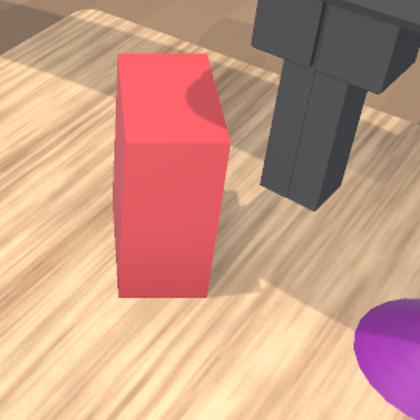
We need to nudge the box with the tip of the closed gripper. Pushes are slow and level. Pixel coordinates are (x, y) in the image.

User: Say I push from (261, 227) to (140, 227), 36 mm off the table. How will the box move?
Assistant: It slides, and turns clockwise by about 50° (seen from above).
